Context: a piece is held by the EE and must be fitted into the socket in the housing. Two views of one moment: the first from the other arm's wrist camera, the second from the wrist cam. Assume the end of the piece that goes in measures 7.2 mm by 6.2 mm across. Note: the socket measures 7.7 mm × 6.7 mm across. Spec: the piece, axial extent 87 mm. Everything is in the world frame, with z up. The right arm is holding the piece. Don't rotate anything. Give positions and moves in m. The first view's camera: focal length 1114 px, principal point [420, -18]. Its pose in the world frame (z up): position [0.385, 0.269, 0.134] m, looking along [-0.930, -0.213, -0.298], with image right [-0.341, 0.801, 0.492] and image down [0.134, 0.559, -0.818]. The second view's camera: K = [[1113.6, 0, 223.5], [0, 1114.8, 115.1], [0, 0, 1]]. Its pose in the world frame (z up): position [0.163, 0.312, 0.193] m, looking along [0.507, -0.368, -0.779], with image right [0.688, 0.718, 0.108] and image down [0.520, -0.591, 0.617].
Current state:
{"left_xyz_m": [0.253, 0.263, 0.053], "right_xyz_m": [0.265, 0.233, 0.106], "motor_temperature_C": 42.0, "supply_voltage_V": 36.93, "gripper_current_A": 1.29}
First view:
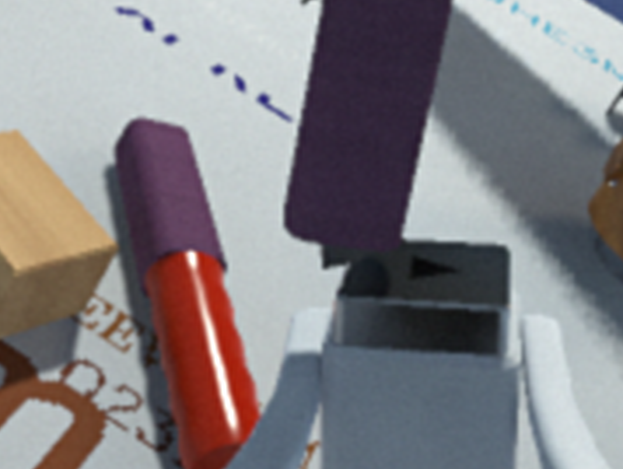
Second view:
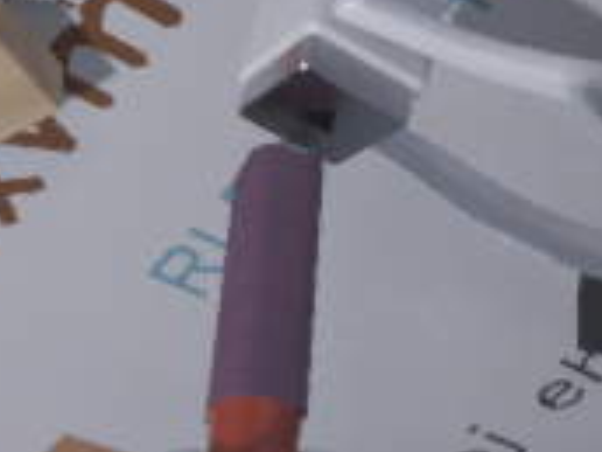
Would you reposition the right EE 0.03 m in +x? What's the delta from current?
[0.030, 0.000, 0.000]

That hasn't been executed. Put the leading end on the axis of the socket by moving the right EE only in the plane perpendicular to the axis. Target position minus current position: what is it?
[-0.003, 0.010, 0.006]
